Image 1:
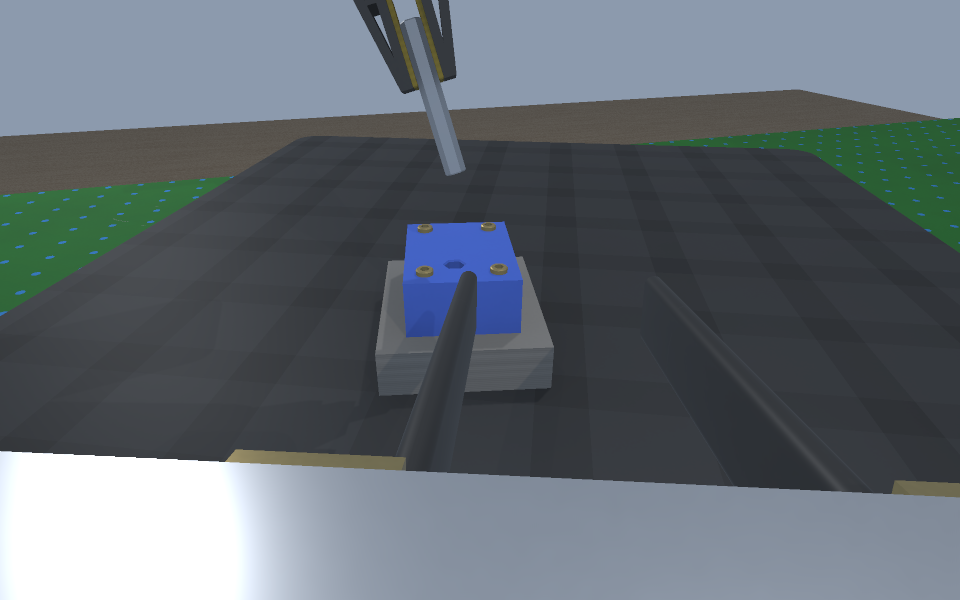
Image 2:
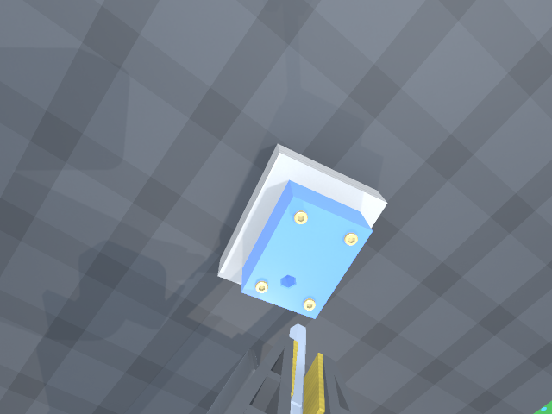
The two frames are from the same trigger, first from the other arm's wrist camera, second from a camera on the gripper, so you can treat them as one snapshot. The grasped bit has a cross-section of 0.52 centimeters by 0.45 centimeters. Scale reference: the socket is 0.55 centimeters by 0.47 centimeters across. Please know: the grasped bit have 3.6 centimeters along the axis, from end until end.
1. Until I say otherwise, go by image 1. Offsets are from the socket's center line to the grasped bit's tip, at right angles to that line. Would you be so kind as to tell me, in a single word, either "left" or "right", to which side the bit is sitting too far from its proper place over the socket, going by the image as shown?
right
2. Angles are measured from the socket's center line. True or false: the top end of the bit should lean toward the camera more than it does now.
True
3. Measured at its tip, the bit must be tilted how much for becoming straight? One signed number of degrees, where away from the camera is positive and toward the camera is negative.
+12°
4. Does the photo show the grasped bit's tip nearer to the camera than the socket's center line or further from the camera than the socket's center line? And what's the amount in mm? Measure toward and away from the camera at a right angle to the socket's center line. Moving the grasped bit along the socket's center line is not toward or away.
0 mm
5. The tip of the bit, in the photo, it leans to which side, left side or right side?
right
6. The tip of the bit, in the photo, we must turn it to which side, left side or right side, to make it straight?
left
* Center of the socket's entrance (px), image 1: (454, 264)
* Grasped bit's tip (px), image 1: (456, 173)
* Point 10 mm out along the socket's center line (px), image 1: (453, 229)
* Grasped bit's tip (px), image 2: (298, 331)
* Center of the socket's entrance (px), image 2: (288, 282)
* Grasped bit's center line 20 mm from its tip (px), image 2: (294, 368)
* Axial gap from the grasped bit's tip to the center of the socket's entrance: 25 mm
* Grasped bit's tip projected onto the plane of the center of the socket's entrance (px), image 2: (290, 282)
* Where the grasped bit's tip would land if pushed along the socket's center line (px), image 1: (457, 263)
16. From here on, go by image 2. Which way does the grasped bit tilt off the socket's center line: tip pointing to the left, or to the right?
Right
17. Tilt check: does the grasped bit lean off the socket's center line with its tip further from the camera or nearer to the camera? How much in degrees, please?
19° further
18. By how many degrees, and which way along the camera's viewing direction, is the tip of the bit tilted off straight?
19° away from the camera
